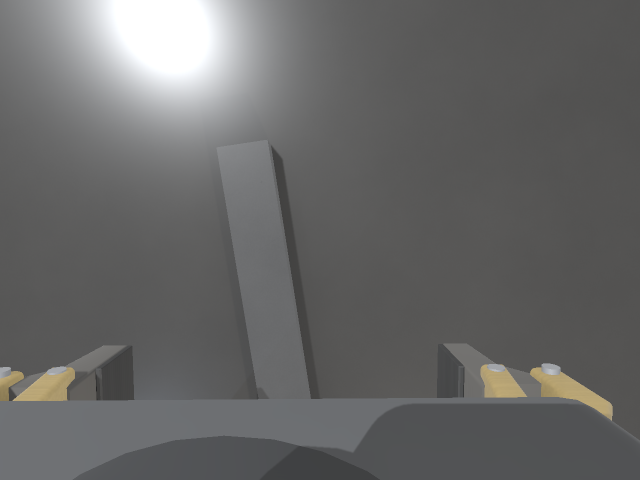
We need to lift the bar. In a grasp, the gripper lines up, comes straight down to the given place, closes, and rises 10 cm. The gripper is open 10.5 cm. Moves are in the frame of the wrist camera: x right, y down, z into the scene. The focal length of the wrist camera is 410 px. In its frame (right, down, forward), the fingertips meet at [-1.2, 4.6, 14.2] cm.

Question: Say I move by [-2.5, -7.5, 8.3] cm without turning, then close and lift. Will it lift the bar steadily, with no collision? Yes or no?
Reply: Yes

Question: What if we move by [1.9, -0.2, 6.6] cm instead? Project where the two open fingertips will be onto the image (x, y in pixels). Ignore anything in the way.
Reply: [230, 326] and [436, 325]

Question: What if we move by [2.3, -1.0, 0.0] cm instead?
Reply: [199, 346] and [501, 344]

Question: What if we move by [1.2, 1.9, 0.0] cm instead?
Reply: [167, 429] and [470, 426]
